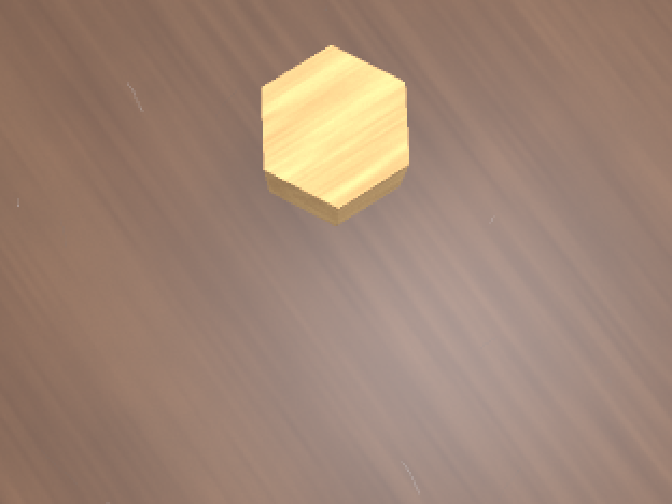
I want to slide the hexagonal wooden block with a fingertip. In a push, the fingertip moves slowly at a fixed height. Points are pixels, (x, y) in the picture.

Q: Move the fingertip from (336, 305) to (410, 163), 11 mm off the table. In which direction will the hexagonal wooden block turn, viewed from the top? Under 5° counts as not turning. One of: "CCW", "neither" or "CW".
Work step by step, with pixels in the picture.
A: In the picture, it goes mostly up.
The center of mass is at (333, 139). Projected to the push's height, it's at (333, 145).
The push's line passes right of the center of mass.
Pushing up, right of the center of mass, turns it counterclockwise.
Answer: CCW
